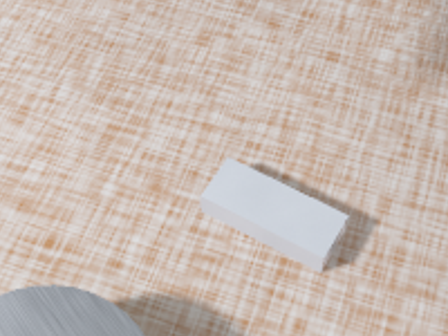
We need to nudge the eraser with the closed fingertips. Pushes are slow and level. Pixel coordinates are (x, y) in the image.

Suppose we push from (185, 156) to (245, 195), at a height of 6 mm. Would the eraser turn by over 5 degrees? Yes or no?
No
